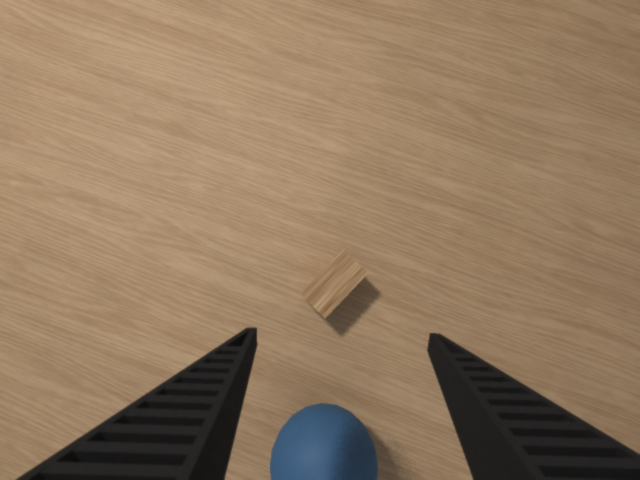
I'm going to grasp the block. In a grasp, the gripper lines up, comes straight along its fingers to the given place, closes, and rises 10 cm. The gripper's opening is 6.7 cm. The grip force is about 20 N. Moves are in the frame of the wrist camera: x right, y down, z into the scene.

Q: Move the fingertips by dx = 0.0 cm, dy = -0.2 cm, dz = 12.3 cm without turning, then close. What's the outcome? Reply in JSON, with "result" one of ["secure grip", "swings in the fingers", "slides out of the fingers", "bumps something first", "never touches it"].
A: {"result": "secure grip"}

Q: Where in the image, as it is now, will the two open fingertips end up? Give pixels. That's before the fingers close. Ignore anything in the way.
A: [288, 286] and [375, 289]

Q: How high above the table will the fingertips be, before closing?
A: 1.5 cm

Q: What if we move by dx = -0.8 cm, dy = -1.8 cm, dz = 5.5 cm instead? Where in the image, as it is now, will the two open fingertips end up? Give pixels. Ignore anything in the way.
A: [261, 276] and [381, 280]

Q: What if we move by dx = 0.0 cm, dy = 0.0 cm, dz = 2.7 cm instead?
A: [268, 319] and [409, 324]
